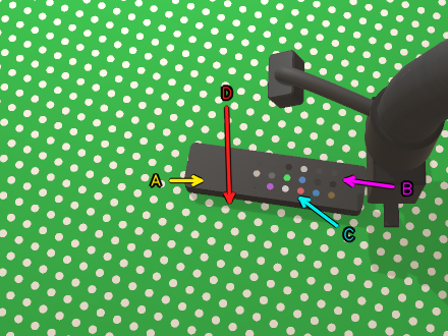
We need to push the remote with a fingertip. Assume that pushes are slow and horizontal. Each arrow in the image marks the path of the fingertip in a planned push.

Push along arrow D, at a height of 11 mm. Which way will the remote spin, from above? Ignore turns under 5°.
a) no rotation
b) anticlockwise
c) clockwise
b
